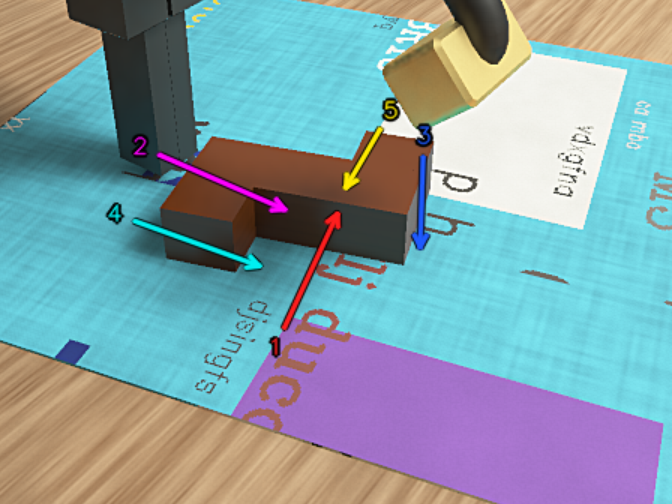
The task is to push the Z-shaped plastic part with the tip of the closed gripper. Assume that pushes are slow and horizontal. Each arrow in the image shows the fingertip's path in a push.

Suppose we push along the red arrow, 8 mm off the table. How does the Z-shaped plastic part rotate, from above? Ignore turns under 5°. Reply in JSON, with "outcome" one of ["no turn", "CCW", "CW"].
{"outcome": "CCW"}
